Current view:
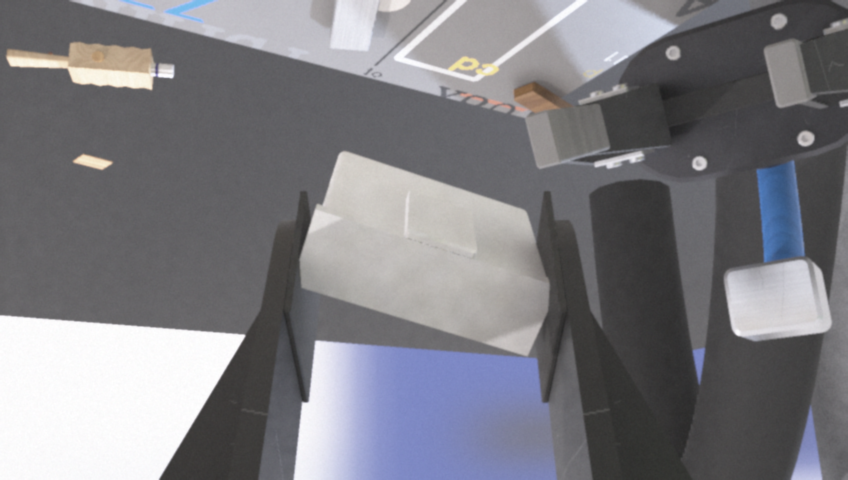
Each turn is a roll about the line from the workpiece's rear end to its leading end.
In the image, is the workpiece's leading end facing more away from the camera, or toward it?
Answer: Away
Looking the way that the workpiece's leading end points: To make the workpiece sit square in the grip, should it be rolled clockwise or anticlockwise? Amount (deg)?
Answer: 19 degrees anticlockwise
